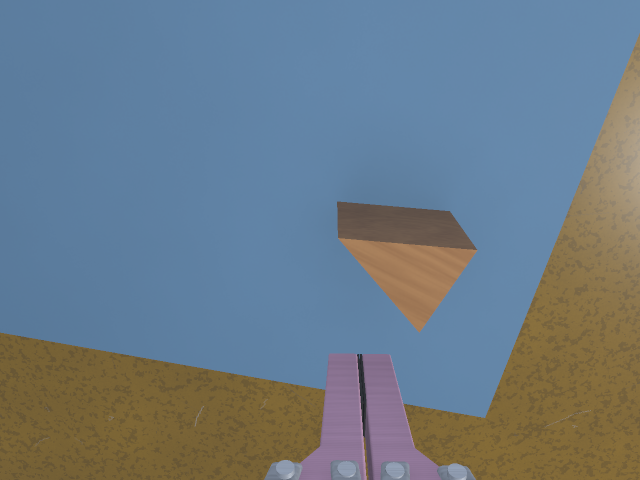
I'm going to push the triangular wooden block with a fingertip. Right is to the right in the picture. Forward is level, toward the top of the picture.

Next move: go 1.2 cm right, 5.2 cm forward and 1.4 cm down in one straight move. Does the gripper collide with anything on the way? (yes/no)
yes
